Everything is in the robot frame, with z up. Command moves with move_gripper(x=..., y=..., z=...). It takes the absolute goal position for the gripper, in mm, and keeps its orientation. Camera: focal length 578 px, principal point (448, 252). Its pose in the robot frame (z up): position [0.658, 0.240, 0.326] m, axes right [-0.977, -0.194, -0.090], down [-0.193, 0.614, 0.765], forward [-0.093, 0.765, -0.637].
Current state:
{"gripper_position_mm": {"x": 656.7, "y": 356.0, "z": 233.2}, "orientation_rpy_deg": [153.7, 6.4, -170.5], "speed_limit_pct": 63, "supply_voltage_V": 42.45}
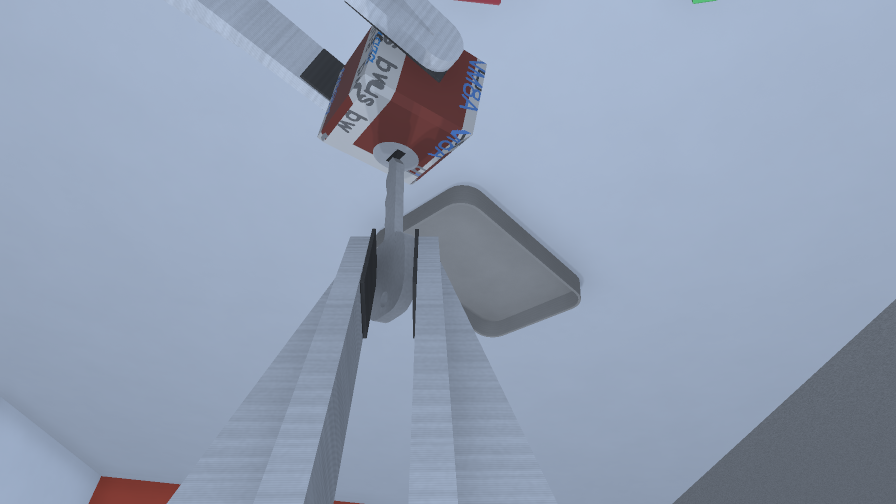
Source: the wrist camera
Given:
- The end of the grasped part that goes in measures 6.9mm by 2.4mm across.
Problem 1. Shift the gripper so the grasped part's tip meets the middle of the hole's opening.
move_gripper(x=656.6, y=355.8, z=231.9)
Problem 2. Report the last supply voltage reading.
42.45 V
